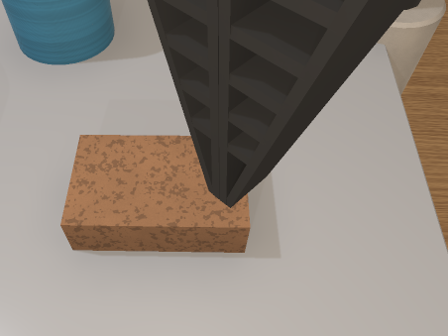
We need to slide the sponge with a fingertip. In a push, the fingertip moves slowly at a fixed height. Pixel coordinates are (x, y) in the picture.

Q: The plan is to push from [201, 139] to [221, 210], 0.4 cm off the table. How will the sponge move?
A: It slides, and turns clockwise by about 40° (seen from above).
